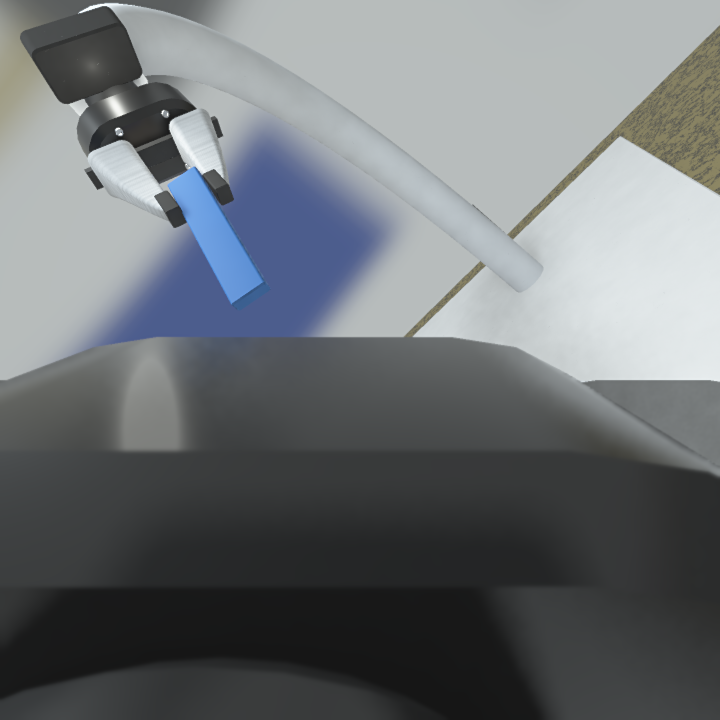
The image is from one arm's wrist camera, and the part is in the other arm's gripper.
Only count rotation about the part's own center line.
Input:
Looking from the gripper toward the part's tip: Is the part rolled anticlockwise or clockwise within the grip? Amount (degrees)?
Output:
clockwise, 16°
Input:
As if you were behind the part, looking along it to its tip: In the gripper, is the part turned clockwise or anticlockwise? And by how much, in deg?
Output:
clockwise, 16°
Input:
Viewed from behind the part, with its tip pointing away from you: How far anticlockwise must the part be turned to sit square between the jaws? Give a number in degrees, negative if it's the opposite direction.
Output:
16
